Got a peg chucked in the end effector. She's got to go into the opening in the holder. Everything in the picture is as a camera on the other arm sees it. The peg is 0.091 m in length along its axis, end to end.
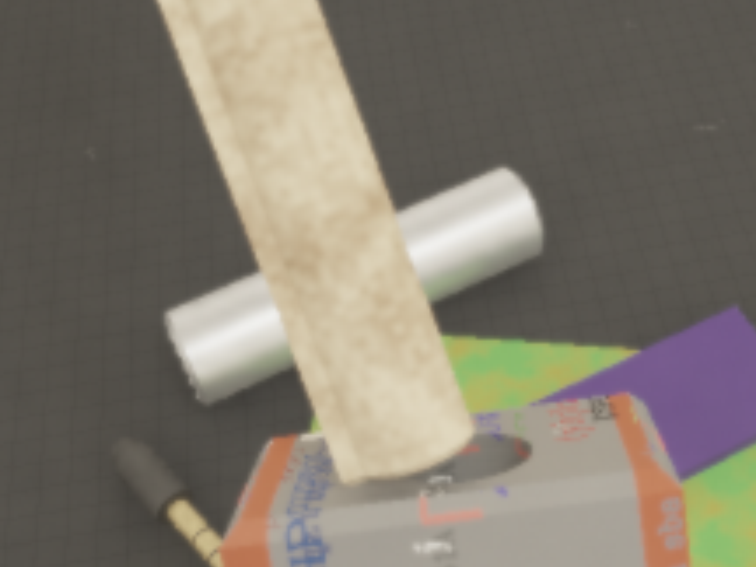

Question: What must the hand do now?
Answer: Swing the peg's rear end 12 deg right and 6 deg towards the camera, pivoting on its tip. Twist it 11 deg clockwise, as seen from its rear end. Move the peg 4.7 mm right and 2.6 mm away from the camera. Then push it straight in.
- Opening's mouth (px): (465, 457)
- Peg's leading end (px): (419, 457)
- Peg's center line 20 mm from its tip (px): (351, 273)
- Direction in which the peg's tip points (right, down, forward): [0.34, 0.94, 0.10]
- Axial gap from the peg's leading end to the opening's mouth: 1.7 mm
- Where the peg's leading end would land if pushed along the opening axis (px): (421, 472)
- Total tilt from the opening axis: 14 deg
